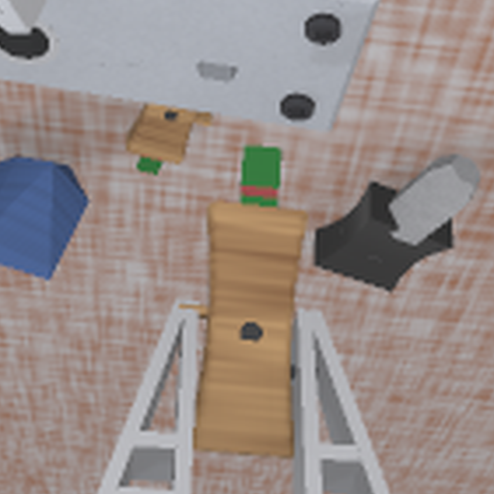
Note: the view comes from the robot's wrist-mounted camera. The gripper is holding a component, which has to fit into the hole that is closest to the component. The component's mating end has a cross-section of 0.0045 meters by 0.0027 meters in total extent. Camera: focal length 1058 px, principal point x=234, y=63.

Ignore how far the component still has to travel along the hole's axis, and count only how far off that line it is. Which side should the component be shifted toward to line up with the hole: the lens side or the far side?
the lens side
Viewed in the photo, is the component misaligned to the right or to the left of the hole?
Right
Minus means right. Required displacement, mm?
6 mm
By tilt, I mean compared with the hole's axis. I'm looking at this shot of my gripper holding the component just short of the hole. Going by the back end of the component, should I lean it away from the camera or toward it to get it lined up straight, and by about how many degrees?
Toward the camera, 18°
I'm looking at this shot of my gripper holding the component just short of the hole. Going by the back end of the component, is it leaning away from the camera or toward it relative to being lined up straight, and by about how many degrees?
Away from the camera, 18°
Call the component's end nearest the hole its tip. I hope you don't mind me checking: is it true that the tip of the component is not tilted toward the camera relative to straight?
No
